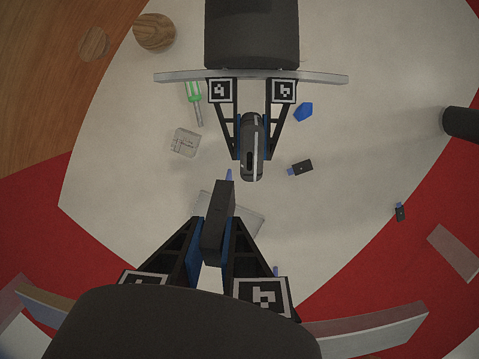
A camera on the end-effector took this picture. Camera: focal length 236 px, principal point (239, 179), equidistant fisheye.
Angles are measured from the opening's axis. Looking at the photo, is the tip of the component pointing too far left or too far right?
It's pointing too far right.

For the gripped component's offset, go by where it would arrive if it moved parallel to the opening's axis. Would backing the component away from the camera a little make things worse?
No

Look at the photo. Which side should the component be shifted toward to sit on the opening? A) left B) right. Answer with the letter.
B

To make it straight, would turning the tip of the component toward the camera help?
No
